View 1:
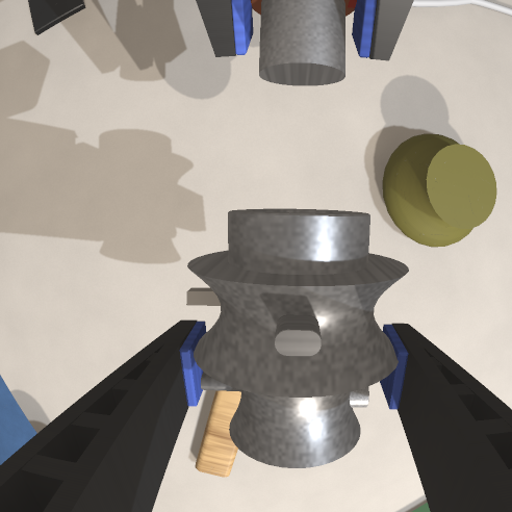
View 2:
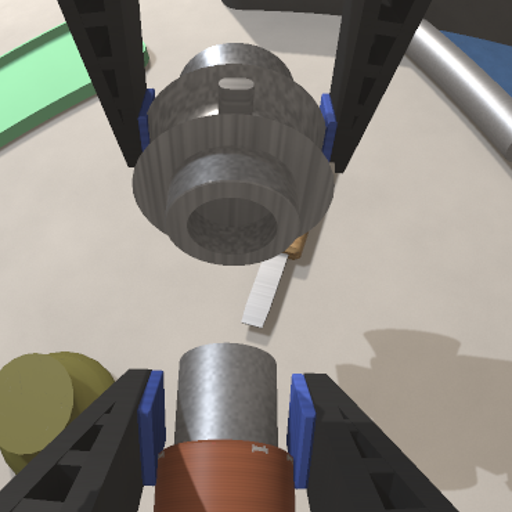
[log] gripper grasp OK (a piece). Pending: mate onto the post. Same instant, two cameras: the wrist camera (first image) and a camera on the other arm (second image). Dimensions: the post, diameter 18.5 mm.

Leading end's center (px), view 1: [299, 210]
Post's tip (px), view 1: [302, 75]
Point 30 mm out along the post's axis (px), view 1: [299, 208]
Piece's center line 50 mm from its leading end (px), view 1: [295, 422]
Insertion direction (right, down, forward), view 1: [0.02, -0.94, -0.34]
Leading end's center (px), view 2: [232, 228]
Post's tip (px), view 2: [227, 365]
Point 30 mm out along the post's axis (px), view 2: [231, 243]
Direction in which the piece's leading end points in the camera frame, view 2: [-0.02, 0.91, -0.41]
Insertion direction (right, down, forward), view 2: [-0.02, 0.89, -0.45]
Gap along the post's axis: 30.0 mm
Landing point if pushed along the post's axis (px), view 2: [228, 353]
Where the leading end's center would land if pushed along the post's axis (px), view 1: [301, 68]
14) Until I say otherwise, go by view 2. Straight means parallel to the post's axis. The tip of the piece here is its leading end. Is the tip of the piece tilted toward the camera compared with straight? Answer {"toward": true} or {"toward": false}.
{"toward": false}
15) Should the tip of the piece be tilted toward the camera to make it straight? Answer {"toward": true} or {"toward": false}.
{"toward": true}
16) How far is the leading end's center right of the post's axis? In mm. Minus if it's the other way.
+0.1
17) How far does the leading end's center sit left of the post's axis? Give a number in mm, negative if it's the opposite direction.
-0.1
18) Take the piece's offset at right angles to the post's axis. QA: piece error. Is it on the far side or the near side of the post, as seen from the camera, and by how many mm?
Near side, 5.2 mm
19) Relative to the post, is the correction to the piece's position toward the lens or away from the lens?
Away from the lens
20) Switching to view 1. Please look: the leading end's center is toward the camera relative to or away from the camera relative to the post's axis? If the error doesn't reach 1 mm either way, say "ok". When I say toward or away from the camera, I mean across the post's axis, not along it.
Toward
